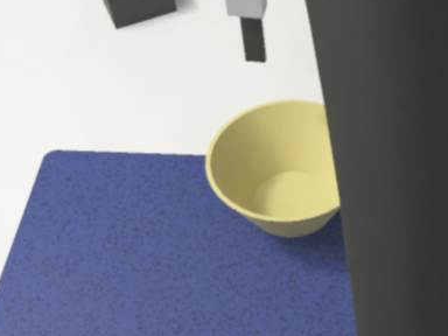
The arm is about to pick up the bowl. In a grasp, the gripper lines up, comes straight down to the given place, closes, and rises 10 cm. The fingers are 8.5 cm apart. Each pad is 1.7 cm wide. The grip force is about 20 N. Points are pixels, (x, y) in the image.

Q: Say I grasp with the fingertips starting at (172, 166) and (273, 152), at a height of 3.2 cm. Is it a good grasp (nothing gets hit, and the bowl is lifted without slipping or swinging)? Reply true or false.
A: false
